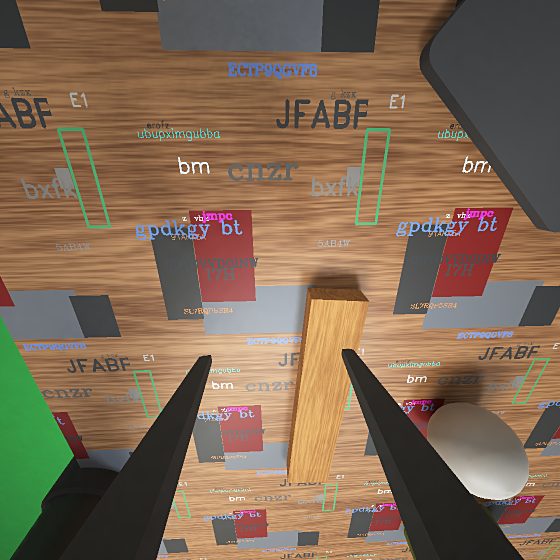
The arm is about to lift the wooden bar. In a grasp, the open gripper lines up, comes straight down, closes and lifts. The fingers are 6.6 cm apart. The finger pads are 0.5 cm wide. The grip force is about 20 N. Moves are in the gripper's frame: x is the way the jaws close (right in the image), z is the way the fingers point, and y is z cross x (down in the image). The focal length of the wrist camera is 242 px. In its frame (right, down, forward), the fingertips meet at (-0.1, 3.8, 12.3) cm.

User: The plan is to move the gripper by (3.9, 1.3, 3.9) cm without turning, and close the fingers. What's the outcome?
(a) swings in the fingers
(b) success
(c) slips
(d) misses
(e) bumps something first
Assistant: d

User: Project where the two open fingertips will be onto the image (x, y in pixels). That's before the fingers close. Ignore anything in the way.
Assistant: (284, 331) and (381, 327)

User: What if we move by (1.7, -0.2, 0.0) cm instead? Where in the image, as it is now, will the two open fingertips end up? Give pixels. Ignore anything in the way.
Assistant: (245, 353) and (375, 347)

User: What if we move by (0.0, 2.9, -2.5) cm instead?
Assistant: (207, 447) and (351, 439)
